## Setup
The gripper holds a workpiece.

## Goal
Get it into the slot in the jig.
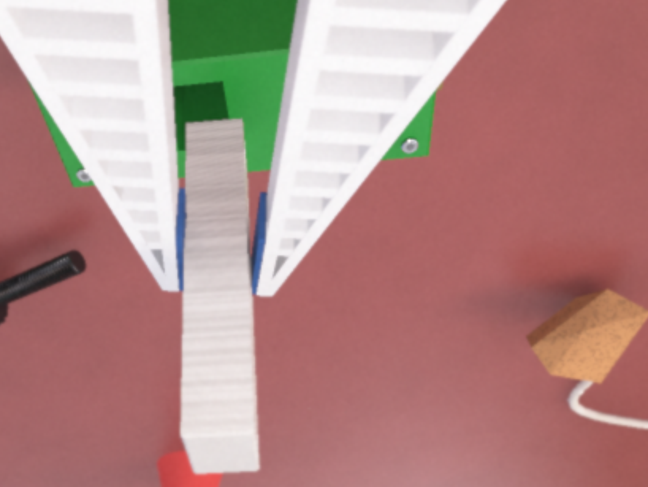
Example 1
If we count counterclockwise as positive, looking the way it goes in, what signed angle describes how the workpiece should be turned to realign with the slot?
3°

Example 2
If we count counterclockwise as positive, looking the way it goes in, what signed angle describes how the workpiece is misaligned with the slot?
-3°

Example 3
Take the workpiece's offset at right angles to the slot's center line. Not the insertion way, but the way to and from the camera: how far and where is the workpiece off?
1 mm too far from the camera

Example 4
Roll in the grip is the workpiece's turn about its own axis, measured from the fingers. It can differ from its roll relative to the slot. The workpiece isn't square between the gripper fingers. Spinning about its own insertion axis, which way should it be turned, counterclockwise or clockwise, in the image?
clockwise

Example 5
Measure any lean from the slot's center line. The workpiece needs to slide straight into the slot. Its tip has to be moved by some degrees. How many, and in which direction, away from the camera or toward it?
2 degrees, away from the camera.

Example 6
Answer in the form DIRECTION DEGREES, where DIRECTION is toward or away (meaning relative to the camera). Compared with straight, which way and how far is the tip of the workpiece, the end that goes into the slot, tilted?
toward 2

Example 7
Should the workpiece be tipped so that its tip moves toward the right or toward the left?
Its tip should move toward the right.

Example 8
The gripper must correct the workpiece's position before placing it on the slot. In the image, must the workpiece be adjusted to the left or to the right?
To the left

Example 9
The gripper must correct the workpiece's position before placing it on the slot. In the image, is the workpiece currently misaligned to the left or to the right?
To the right
